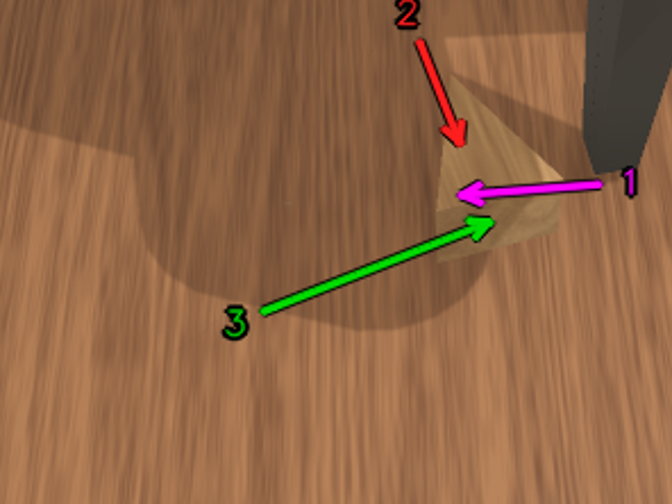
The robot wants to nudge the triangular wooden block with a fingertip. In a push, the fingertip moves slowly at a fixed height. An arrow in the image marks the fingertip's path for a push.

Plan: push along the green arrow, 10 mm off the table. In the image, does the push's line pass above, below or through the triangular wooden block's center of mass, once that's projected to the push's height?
Below it

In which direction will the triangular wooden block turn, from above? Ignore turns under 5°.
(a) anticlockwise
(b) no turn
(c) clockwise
a
